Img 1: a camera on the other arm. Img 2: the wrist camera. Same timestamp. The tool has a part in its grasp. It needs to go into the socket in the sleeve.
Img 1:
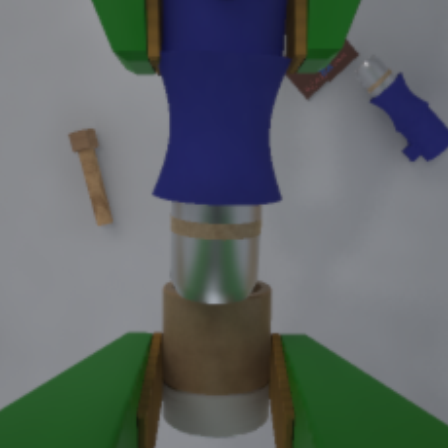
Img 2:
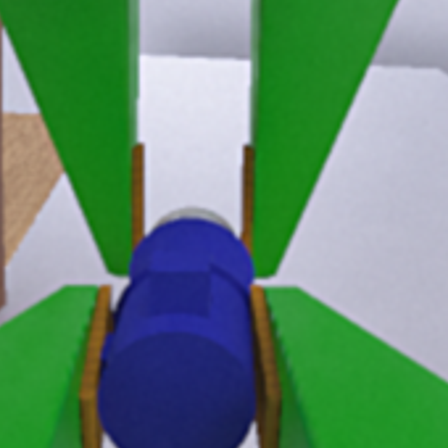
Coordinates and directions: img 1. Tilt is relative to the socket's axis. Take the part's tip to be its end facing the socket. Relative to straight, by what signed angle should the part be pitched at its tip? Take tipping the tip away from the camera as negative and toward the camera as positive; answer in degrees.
+4°
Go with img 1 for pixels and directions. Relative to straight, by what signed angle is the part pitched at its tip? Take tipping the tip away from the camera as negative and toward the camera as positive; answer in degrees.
-4°
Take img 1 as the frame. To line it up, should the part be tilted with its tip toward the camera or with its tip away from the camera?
Tilt it 4° with its tip toward the camera.
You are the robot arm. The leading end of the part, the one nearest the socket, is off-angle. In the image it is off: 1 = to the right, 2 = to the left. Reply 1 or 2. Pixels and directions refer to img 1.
2
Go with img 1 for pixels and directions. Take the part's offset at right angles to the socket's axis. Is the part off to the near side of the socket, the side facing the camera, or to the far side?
near
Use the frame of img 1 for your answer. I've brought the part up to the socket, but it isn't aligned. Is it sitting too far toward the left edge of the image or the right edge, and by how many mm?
The left edge, 1 mm
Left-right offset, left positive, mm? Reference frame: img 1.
1 mm
